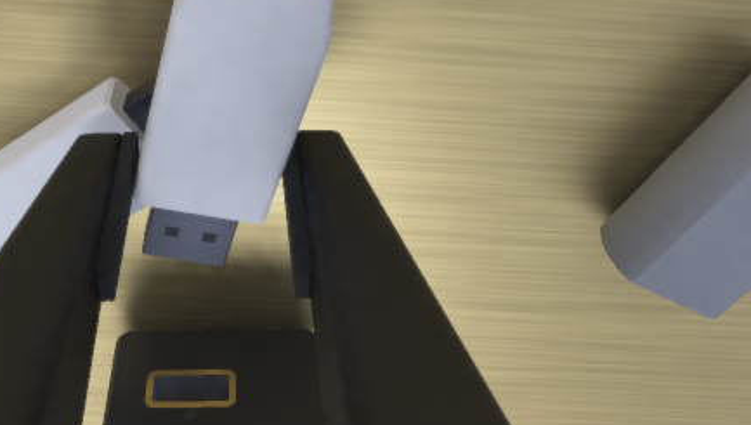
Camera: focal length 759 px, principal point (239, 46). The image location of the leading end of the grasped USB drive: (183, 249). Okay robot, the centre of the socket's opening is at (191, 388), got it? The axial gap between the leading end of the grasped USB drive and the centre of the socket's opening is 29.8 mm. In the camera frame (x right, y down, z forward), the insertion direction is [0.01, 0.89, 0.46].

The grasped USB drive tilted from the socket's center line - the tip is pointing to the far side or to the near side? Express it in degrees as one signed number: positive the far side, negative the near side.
8
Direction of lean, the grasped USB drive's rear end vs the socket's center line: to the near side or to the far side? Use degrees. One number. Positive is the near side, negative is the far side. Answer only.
8
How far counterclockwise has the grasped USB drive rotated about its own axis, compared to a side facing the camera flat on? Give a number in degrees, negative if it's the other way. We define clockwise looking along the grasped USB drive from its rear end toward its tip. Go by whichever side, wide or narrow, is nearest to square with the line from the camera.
9
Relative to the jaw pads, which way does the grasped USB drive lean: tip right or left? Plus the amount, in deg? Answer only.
left, 14°
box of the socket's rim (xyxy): [151, 374, 229, 402]
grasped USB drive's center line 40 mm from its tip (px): (249, 23)
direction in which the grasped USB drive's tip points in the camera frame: [-0.23, 0.80, 0.55]
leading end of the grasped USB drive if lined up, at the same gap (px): (183, 249)
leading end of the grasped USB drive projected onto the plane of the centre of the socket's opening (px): (191, 388)
